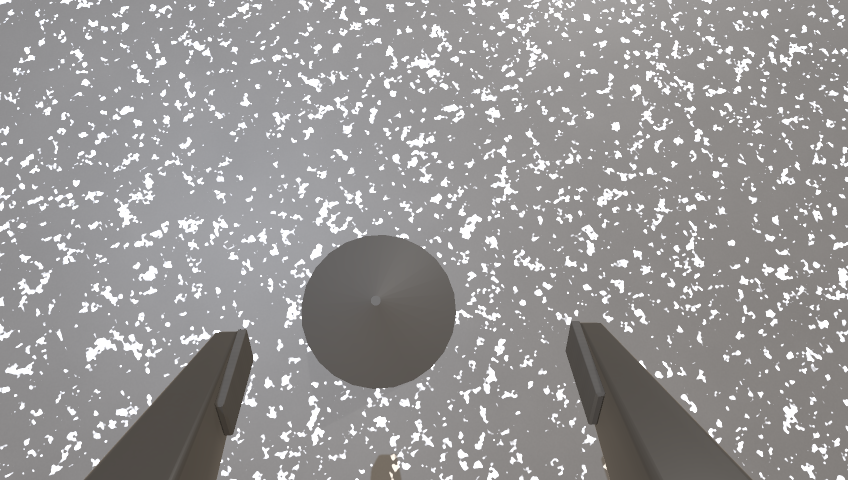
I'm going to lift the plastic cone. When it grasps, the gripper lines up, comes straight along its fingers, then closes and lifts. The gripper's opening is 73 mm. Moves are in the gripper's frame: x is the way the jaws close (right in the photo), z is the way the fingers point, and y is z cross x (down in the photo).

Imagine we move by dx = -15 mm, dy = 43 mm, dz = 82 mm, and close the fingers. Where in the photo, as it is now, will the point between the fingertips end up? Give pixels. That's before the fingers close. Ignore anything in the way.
[370, 271]

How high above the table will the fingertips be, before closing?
15 mm

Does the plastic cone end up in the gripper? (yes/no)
no

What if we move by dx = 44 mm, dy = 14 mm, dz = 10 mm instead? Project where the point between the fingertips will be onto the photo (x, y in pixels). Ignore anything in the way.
[577, 346]

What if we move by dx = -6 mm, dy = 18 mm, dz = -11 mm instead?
[388, 430]
